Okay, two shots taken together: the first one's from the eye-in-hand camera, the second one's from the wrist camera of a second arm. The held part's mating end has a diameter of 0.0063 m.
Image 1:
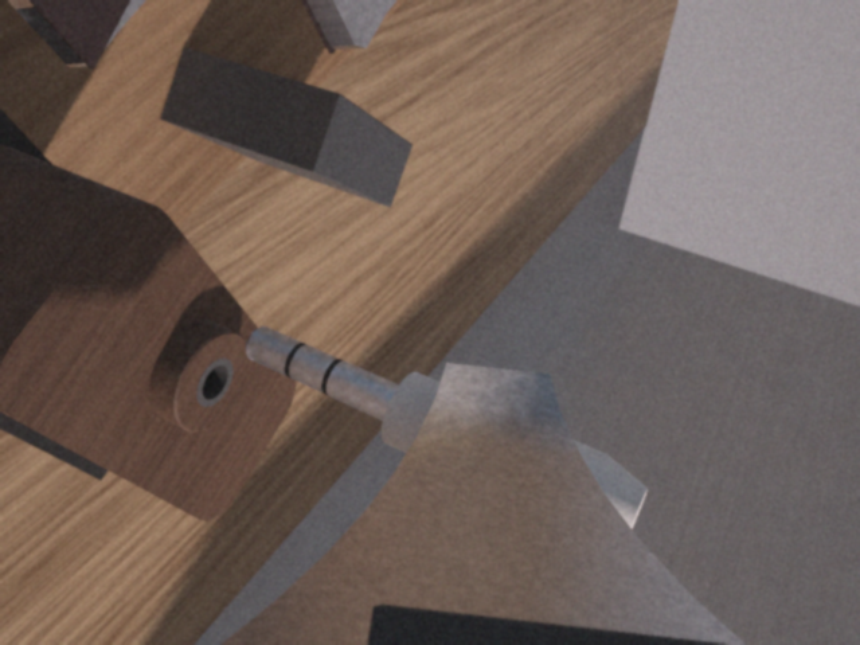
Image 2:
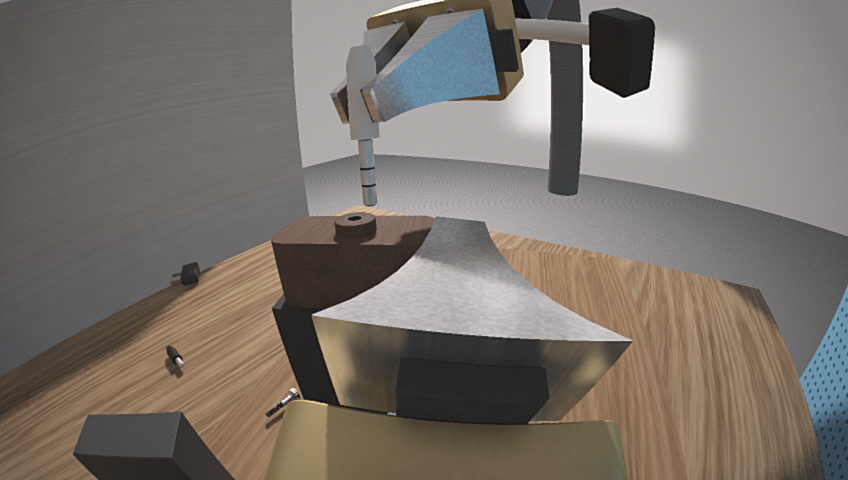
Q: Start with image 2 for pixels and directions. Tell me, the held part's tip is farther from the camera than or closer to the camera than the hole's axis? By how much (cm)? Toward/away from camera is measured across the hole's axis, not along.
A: 1.06 cm closer
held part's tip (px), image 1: [254, 341]
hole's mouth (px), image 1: [215, 382]
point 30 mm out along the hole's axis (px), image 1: [348, 447]
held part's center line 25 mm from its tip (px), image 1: [375, 395]
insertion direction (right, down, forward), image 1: [-0.87, -0.35, 0.35]
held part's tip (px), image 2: [370, 205]
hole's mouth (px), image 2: [354, 218]
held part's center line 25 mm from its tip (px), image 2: [365, 149]
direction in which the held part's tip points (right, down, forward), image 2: [0.04, 0.92, 0.39]
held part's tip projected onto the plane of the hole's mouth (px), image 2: [372, 223]
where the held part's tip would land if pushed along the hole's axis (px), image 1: [214, 322]

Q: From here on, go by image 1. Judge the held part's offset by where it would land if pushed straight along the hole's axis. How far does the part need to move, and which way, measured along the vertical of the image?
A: 9.7 mm toward the bottom

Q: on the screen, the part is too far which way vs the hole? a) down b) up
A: b
